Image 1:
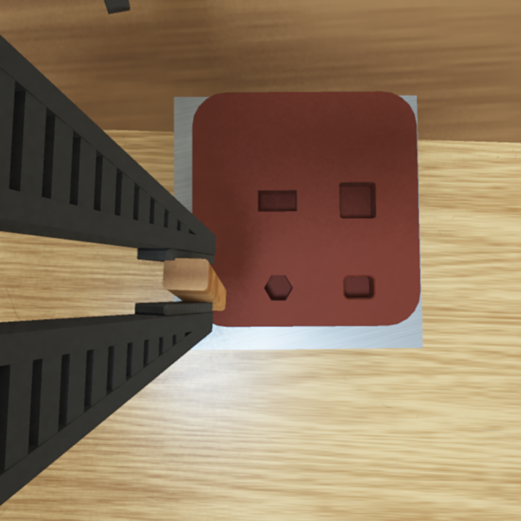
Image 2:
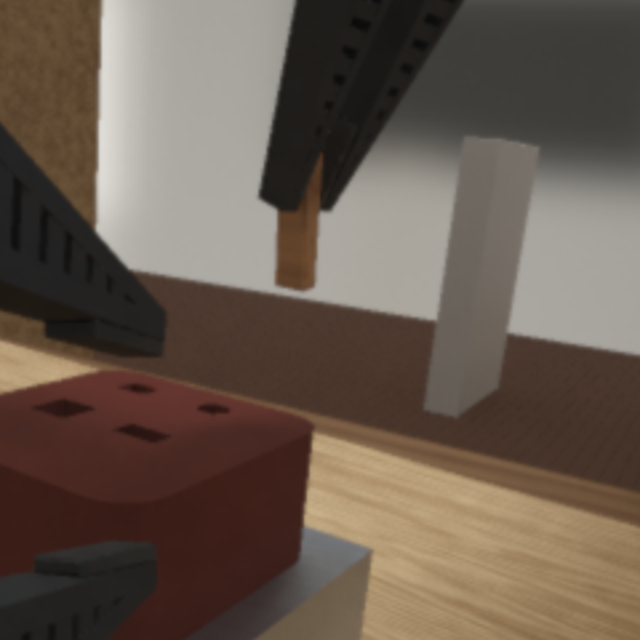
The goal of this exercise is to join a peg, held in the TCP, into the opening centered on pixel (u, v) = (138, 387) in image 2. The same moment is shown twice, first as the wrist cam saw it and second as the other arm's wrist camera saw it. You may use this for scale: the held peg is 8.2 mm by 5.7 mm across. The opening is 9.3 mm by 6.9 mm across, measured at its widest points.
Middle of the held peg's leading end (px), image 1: (209, 298)
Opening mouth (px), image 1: (359, 287)
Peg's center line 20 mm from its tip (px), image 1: (198, 287)
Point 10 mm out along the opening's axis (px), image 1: (365, 287)
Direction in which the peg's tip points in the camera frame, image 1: [0.03, 0.20, 0.98]
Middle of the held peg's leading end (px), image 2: (294, 285)
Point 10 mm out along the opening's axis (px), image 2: (139, 351)
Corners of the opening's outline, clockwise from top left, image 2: (116, 386), (133, 382), (159, 389), (142, 394)
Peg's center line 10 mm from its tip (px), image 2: (296, 242)
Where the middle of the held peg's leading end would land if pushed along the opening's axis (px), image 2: (281, 424)
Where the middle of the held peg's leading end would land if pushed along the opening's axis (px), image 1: (218, 295)
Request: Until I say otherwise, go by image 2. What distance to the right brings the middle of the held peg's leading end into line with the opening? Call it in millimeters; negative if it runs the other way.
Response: -37
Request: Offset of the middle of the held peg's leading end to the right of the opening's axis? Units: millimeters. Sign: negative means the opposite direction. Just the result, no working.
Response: 37
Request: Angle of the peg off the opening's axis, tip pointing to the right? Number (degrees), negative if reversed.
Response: 3
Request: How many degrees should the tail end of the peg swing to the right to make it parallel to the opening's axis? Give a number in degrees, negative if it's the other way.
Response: 3
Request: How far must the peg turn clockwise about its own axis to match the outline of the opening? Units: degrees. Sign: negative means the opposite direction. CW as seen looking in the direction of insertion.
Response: -2
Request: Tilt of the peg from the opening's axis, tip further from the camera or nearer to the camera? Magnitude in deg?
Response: 8° further
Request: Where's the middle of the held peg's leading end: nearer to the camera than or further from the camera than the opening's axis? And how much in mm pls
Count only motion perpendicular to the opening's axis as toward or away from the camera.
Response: 23 mm nearer
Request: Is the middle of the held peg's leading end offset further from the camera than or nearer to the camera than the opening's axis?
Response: Nearer
